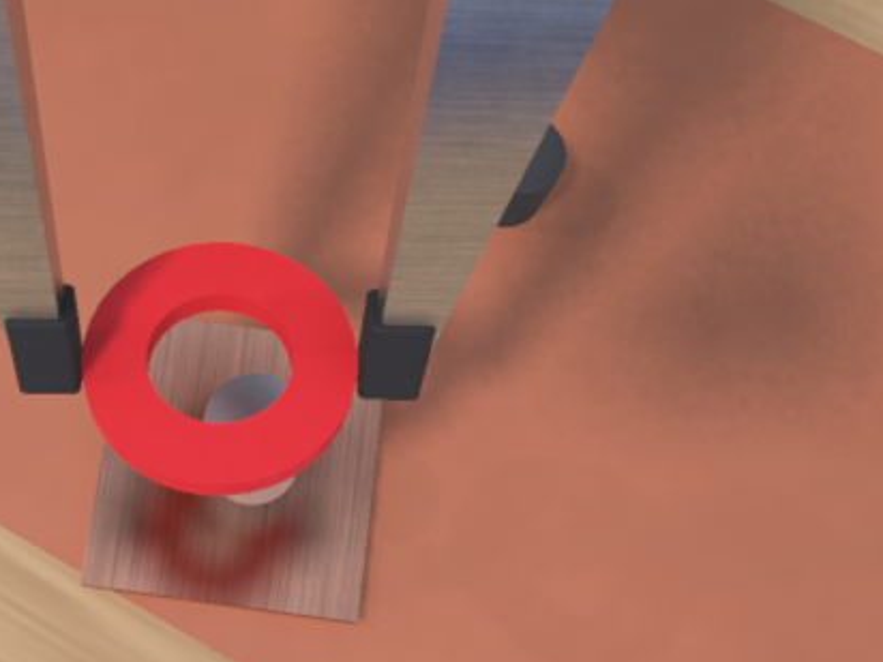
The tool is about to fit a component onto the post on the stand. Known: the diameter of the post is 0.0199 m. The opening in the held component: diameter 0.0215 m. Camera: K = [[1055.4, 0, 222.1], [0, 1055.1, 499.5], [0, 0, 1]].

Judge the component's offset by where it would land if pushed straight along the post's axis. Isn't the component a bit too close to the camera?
Yes
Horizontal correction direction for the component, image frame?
right
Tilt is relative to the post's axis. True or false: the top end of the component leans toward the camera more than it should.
False
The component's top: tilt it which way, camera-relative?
Toward the camera.
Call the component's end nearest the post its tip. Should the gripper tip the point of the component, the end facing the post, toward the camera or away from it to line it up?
Away from it
